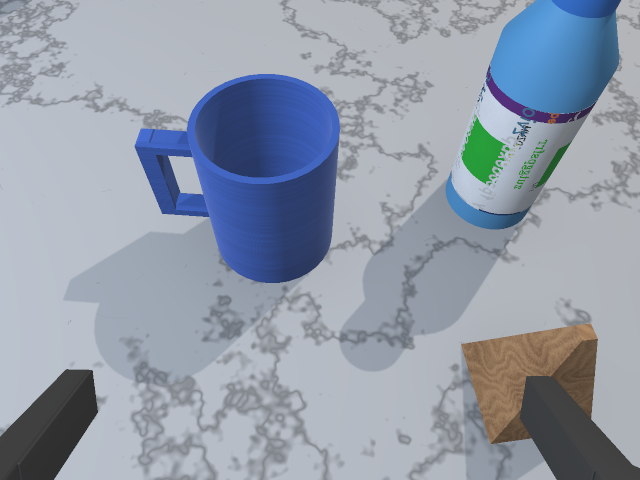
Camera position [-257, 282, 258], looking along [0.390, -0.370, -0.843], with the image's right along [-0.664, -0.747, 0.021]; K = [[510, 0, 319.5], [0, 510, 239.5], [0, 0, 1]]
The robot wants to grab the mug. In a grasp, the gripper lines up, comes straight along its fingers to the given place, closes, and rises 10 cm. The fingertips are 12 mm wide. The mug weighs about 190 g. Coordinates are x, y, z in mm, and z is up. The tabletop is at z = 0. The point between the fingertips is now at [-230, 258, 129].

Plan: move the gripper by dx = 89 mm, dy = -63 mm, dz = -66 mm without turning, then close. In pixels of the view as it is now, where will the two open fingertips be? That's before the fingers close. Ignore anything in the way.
[173, 202] and [399, 206]

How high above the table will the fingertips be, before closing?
63 mm

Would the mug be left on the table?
Yes.

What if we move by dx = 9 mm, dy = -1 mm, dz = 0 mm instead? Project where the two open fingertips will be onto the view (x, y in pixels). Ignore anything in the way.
[81, 363] and [496, 369]

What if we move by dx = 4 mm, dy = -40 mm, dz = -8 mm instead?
[222, 297] and [583, 303]
